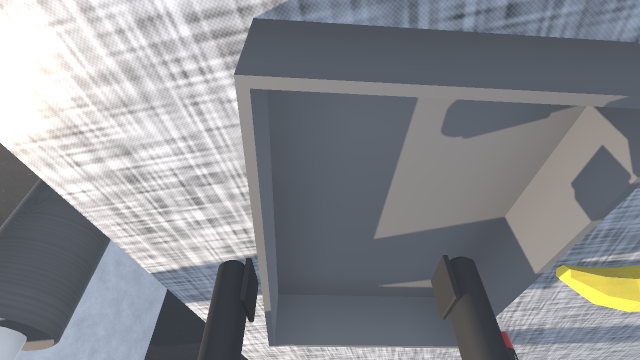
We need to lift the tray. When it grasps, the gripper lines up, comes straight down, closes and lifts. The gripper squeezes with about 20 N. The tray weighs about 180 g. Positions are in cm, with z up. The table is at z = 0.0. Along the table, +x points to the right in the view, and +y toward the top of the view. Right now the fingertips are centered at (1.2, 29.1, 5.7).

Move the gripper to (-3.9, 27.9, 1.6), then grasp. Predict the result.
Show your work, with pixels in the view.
Open fingertips: (168, 210) and (310, 208)
Their height above the table: 1.6 cm
Way in: clear.
The fingers overlap it by 2.6 cm from their tips.
Width at the pads: 0.4 cm
Once gripped, the pads press on it head-on.
Weight: about 180 g
Center of mass: (392, 230), 7.4 cm horizontally from the middle of where it's gripped
The pads can hold that.
Answer: It's held firmly, and lifts cleanly.

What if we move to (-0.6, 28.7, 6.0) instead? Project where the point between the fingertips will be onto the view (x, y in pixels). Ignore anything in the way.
(300, 279)

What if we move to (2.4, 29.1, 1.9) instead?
(364, 197)

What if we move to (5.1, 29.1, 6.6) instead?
(446, 287)
